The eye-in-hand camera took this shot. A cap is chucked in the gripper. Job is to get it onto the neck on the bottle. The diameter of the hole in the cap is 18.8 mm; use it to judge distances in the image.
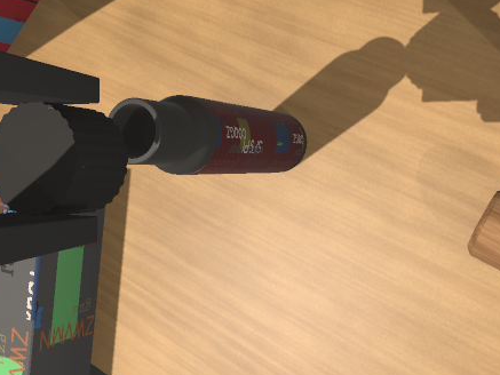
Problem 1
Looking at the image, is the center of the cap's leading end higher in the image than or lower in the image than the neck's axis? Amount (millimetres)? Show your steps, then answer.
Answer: Leading end at (84, 160), neck at (132, 131)
Gap along the axis ≈ 29.8 mm
Pushed straight on, it lands at (153, 161)
Its miss has a component of 29.4 px toward the bottom of the picture
Scale that way ≈ 3.85 px/mm
Offset = 29.4 / 3.85 = 7.6 mm
=> Lower, 7.6 mm

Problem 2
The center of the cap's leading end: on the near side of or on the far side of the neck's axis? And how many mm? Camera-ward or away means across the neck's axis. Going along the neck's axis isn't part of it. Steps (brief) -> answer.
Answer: Leading end at (84, 160), neck at (132, 131)
Gap along the axis ≈ 29.8 mm
Pushed straight on, it lands at (153, 161)
Its miss has a component of 22.9 px to the near side
Scale that way ≈ 3.28 px/mm
Offset = 22.9 / 3.28 = 7.0 mm
=> Near side, 7.0 mm

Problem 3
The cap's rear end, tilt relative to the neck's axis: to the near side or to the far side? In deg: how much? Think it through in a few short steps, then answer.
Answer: Leading end at (84, 160)
10 mm back along its center line: (55, 159)
If it were straight, that would be at (55, 160)
The difference has a component of 0.1 px to the far side
At about 3.79 px/mm, that's 0.1 / 3.79 = 0.0 mm
Its rear end leans asin(0.0 / 10) = 0° that way
=> 0°
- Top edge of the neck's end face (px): (133, 97)
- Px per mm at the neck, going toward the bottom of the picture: 3.8
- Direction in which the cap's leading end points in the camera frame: [0.50, 0.04, 0.87]
